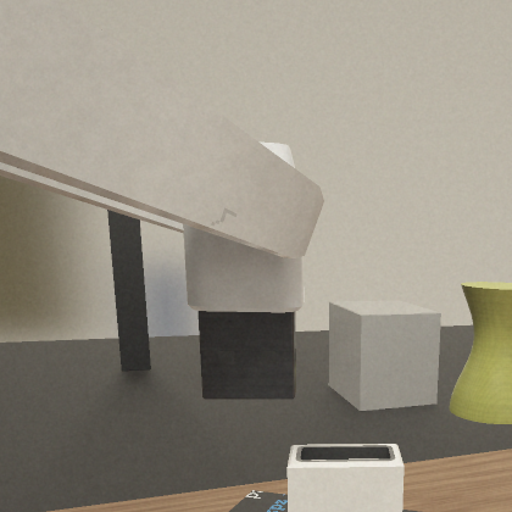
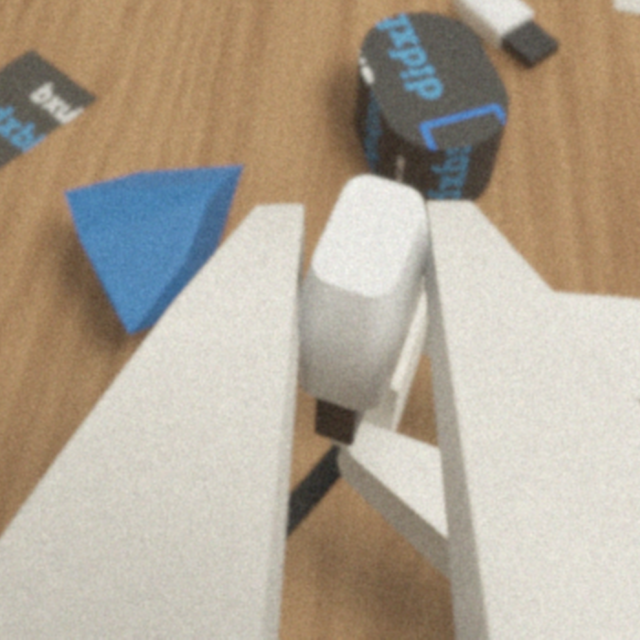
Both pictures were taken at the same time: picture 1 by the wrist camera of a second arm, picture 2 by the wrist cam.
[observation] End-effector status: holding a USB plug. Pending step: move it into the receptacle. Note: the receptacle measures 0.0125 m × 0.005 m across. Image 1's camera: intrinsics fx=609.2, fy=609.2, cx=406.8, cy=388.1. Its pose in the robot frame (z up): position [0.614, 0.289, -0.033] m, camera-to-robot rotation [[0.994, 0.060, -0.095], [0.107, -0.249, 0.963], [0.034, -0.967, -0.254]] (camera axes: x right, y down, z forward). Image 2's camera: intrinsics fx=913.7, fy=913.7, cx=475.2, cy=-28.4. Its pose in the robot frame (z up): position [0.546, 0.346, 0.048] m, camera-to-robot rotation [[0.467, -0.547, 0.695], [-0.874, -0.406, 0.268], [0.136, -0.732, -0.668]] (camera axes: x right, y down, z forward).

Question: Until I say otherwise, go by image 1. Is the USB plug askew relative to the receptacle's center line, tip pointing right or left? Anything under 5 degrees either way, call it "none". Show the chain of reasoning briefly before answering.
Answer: Tip at (251, 395)
10 mm back along its center line: (248, 322)
If it were straight, that would be at (248, 322)
The difference has a component of 0.0 px left
At about 7.8 px/mm, that's 0.0 / 7.8 = 0.0 mm
Its tail end leans asin(0.0 / 10) = 0° that way
So: none

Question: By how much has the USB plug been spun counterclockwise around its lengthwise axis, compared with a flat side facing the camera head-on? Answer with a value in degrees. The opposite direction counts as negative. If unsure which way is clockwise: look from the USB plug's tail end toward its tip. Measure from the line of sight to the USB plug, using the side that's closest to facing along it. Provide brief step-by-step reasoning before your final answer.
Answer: Across its tip, its midline runs from (205, 395) to (295, 395)
Square to the camera, that would run from (204, 396) to (295, 393)
So it's rolled about 8° clockwise
So: -8

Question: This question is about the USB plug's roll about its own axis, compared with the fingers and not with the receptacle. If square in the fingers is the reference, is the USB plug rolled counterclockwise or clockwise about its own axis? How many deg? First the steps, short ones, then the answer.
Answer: Across its tip, its midline runs from (205, 395) to (295, 395)
Square in the fingers, that would run from (205, 399) to (293, 391)
So it's rolled about 20° clockwise
So: 20 degrees clockwise

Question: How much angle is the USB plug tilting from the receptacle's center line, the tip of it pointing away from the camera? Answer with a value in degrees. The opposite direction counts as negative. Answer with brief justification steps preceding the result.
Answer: If it were straight, the USB plug would be seen about 75° from end-on
It's seen about 75° from end-on
Its tail end leans 75 - 75 = 0°
So: 0

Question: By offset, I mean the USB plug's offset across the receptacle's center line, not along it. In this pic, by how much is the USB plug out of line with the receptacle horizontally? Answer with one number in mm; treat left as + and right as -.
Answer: +12.9 mm

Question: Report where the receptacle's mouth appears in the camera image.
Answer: (345, 453)

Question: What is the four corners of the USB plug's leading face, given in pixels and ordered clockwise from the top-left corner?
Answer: (208, 390), (296, 391), (294, 399), (202, 399)

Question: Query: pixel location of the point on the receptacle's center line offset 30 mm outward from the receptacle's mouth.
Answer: (347, 235)

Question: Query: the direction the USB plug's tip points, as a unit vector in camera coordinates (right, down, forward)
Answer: [-0.03, 0.97, 0.26]

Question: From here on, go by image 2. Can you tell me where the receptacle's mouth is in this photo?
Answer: (388, 320)

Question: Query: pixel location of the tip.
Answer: (352, 387)

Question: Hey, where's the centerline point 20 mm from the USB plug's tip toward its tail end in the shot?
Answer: (362, 299)

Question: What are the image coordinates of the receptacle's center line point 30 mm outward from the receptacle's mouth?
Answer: (409, 185)

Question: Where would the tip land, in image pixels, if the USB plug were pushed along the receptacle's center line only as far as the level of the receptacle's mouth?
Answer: (349, 418)

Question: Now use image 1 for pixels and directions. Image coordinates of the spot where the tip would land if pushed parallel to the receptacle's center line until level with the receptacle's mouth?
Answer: (252, 453)
